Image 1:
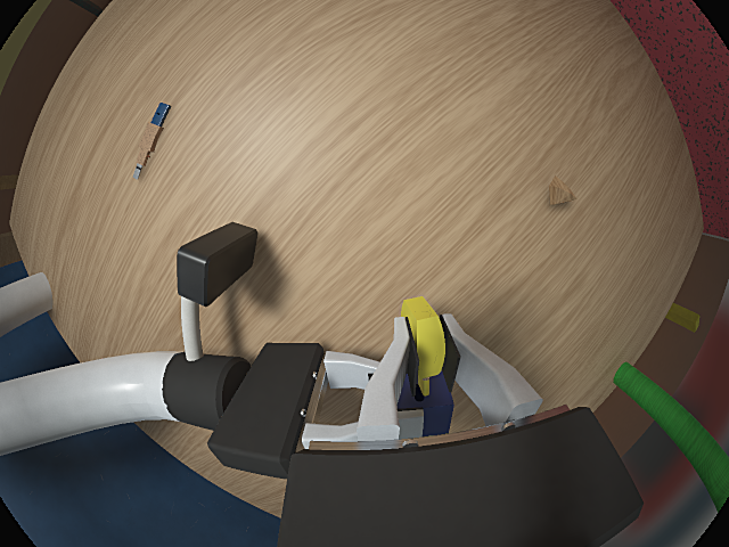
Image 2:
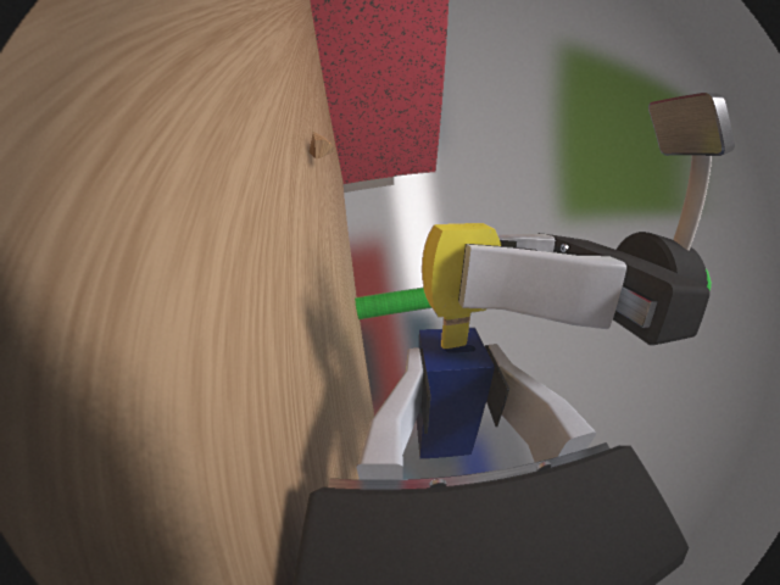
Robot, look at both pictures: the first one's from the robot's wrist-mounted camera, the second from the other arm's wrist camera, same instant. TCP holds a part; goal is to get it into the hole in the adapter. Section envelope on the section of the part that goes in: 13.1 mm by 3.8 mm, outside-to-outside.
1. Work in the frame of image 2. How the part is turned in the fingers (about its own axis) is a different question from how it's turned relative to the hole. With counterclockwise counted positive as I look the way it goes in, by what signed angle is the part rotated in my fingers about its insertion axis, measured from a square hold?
7°

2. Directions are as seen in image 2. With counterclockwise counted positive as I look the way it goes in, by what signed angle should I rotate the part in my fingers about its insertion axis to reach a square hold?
-7°

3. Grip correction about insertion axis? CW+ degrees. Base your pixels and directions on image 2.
+7°

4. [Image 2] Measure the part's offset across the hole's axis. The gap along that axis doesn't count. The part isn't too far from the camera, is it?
Yes, it is.

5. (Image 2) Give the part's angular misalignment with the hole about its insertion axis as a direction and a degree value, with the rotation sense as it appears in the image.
anticlockwise 11 deg

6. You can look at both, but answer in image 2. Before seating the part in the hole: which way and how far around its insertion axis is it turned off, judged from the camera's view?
counterclockwise 11°

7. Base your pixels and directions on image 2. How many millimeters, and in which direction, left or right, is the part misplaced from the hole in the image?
3 mm, left

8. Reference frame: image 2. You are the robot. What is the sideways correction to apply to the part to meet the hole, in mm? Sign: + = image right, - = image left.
+3 mm

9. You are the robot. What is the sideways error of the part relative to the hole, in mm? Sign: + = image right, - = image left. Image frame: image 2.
-3 mm

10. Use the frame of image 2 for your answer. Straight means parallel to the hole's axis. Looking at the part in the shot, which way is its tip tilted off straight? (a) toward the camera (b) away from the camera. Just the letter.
b

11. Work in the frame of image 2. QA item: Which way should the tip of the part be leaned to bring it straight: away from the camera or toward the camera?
The tip should be leaned 3° toward the camera.

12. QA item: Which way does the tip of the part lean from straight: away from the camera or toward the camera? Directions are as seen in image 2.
The tip leans 3° away from the camera.
